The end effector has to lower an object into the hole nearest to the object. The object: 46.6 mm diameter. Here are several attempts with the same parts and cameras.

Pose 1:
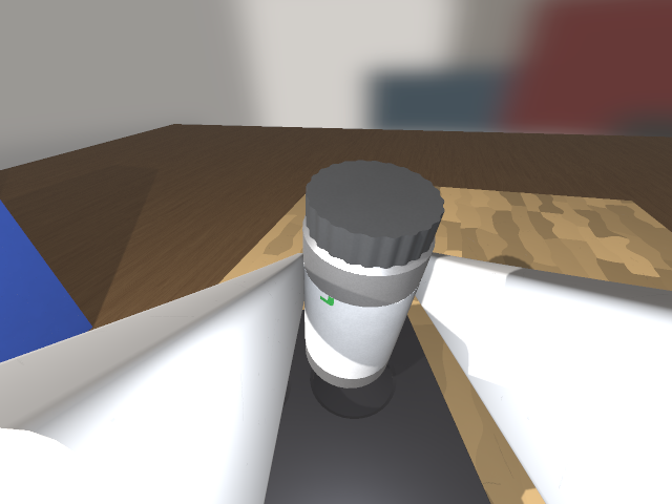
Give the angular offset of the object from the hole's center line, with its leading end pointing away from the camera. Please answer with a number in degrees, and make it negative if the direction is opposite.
10
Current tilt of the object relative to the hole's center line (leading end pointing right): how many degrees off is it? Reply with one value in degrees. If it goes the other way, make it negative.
-6
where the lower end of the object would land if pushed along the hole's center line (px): (347, 375)
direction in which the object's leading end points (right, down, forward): [-0.06, 0.72, 0.69]
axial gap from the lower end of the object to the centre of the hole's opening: 27.2 mm

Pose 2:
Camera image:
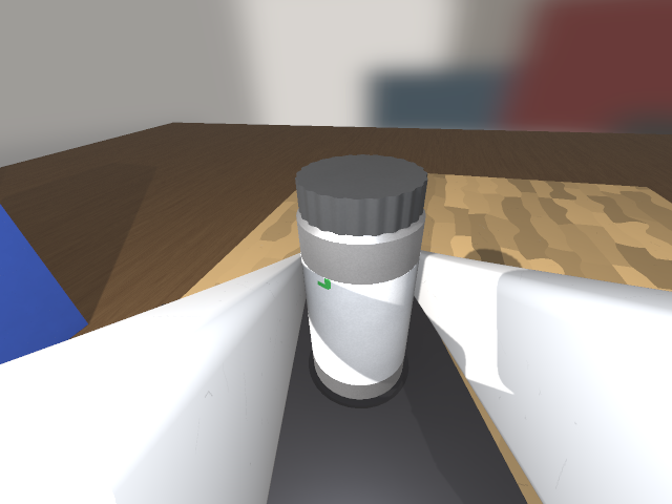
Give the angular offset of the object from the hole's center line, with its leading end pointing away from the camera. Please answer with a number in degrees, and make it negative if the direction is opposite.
0
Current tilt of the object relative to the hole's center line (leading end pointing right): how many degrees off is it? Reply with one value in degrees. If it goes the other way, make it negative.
0
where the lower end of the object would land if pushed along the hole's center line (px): (358, 358)
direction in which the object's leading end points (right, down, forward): [0.03, 0.83, 0.56]
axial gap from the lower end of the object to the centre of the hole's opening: 0.1 mm

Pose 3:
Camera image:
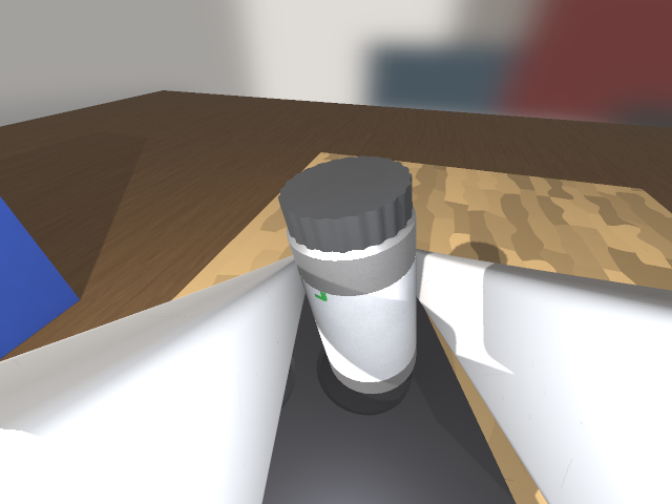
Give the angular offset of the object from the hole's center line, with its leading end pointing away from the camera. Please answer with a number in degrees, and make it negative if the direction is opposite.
3
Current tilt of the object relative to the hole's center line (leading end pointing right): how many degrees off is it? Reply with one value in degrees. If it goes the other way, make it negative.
10
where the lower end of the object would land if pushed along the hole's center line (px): (370, 362)
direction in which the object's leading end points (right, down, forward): [0.17, 0.77, 0.61]
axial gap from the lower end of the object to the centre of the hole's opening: 9.5 mm

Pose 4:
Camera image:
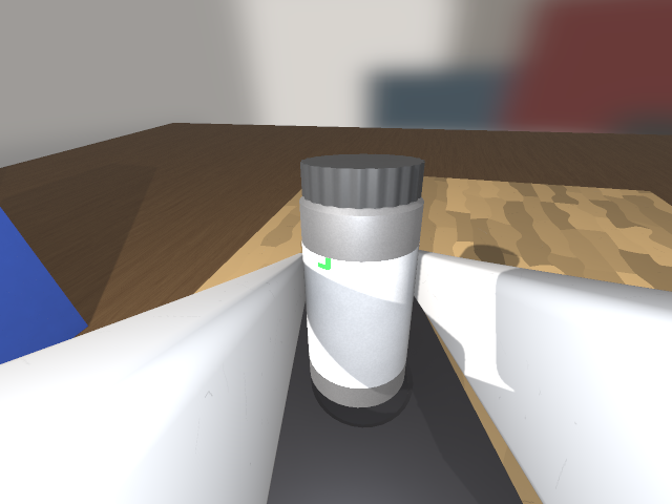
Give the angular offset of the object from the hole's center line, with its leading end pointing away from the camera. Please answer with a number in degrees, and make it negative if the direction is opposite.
-10
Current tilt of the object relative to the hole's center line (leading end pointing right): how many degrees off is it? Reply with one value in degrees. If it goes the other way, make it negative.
0
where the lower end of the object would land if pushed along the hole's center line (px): (356, 378)
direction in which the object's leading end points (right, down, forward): [0.01, 0.91, 0.41]
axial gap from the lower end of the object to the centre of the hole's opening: 8.0 mm

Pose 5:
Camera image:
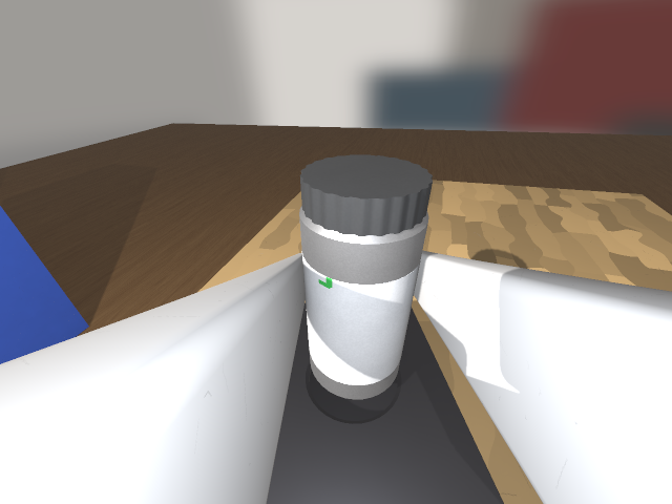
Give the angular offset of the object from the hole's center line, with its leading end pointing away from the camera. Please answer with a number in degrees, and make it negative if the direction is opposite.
0
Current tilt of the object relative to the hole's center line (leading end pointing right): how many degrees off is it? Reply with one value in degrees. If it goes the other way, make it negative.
-2
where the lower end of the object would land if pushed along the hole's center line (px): (354, 372)
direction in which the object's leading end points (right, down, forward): [0.00, 0.83, 0.56]
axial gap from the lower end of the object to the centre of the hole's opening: 12.4 mm

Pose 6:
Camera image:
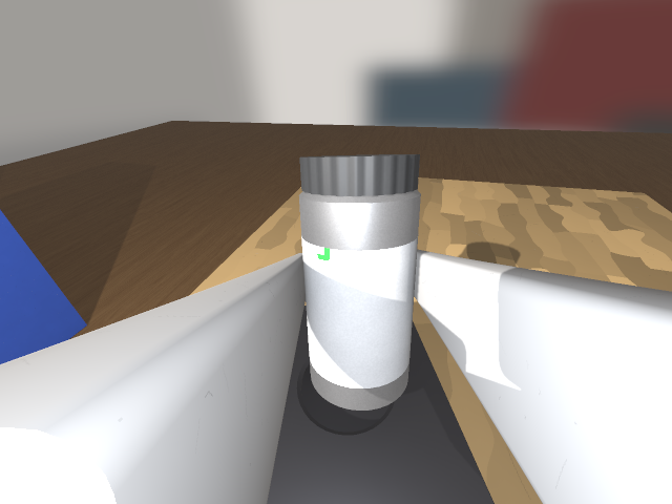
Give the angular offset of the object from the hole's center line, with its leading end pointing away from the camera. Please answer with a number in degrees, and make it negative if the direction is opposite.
-15
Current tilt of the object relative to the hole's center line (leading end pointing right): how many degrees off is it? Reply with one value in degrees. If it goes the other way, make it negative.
0
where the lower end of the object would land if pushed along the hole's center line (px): (358, 391)
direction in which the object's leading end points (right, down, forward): [0.02, 0.95, 0.32]
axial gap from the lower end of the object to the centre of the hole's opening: 15.6 mm

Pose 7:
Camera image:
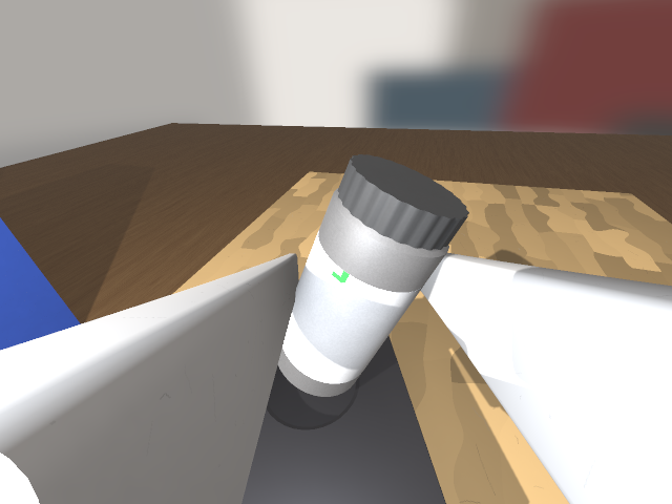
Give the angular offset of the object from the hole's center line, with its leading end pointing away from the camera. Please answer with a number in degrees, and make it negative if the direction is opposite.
4
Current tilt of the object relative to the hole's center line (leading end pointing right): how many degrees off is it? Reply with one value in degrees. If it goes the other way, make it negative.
-22
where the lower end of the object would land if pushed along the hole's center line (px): (319, 368)
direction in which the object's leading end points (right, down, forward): [-0.35, 0.77, 0.53]
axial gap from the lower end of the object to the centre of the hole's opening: 12.1 mm
